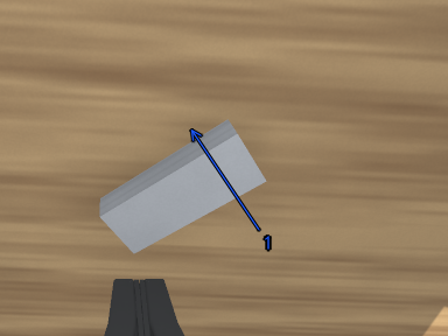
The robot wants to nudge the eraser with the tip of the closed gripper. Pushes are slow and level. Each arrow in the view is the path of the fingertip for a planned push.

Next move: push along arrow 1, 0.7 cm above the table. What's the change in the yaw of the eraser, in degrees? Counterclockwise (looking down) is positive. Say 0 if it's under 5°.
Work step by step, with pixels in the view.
The push goes from [258, 229] to [191, 130].
In the view, it goes mostly up.
The center of mass is at [178, 190].
The push's line passes right of the center of mass.
Pushing up, right of the center of mass, turns it counterclockwise.
Answer: 60
